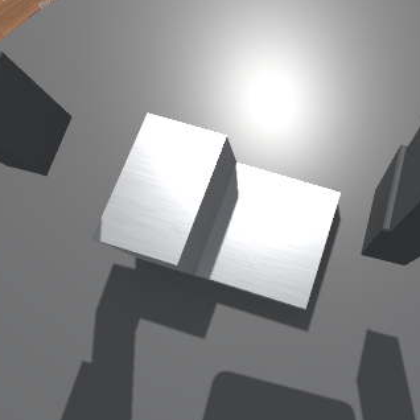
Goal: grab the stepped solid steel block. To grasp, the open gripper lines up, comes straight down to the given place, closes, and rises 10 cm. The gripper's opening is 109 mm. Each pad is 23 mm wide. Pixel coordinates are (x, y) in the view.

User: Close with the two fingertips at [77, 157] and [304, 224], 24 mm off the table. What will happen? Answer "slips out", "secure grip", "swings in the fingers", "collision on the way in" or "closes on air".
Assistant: secure grip
